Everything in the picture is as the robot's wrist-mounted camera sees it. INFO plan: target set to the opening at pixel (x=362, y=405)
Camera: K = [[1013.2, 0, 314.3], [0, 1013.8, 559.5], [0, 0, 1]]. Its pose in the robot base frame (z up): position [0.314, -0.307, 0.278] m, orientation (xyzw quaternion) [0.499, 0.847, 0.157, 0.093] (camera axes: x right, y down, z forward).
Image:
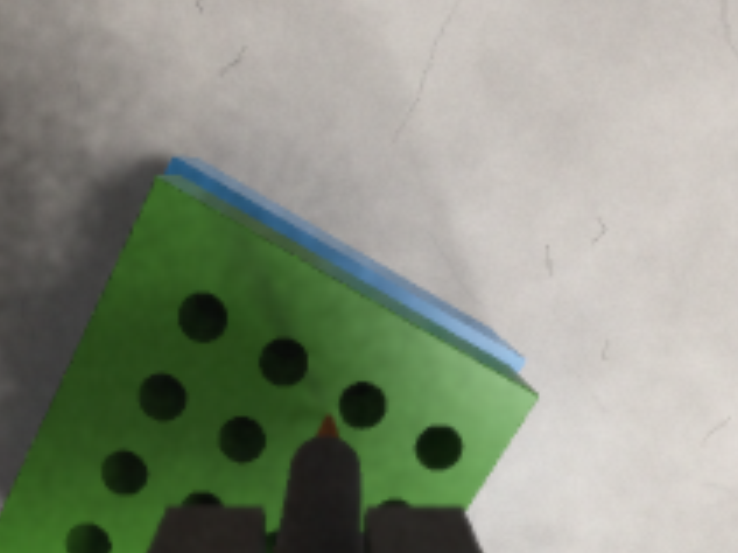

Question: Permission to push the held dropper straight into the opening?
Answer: No. Move the held dropper 6 mm right and 2 mm up in the image. Then push it straight in.

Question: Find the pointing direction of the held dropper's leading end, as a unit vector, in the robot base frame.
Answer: [-0.05, 0.01, -1.00]

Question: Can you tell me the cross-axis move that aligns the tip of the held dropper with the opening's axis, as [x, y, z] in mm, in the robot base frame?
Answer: [-4.9, 4.7, 0.0]

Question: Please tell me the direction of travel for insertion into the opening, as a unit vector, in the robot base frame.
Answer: [0.00, 0.00, -1.00]

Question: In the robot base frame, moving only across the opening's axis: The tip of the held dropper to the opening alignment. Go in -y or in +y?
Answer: +y

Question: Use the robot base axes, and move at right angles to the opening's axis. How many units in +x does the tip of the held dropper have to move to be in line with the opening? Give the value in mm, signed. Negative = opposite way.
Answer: -5

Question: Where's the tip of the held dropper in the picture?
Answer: (329, 417)

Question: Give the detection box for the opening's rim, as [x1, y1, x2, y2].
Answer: [338, 381, 386, 429]

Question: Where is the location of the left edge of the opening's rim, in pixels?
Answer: (338, 405)

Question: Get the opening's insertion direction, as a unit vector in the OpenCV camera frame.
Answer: [0.00, -0.36, 0.93]

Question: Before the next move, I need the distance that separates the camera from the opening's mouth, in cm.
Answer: 20.0 cm

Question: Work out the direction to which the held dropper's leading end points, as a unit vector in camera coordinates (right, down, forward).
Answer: [0.03, -0.39, 0.92]

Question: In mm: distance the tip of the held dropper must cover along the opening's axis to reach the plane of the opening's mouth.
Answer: Can't tell exactly when looking along the axis: probably 0 to 18 mm. A side view would help.

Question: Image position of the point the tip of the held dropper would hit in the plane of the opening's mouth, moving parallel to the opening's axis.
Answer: (329, 416)
